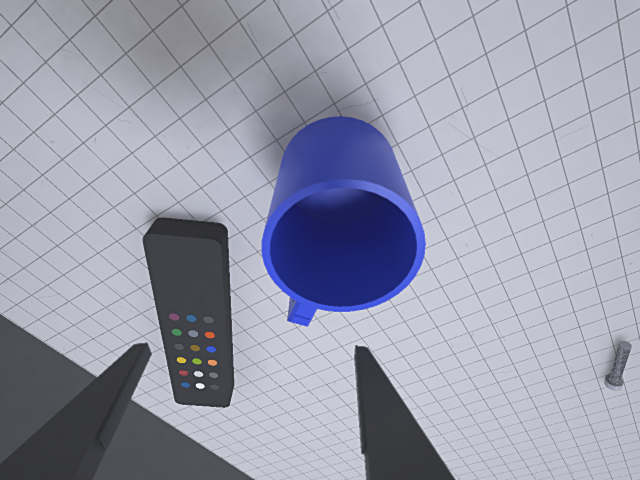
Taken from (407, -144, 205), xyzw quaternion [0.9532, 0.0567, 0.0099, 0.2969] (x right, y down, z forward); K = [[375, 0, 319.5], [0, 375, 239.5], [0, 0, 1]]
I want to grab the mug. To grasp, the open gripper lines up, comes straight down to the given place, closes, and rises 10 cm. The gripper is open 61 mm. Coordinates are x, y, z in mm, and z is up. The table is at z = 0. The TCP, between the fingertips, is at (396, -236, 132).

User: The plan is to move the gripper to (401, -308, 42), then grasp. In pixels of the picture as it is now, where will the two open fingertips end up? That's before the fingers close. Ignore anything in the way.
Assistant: (233, 307) and (334, 308)

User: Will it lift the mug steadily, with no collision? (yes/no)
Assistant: no
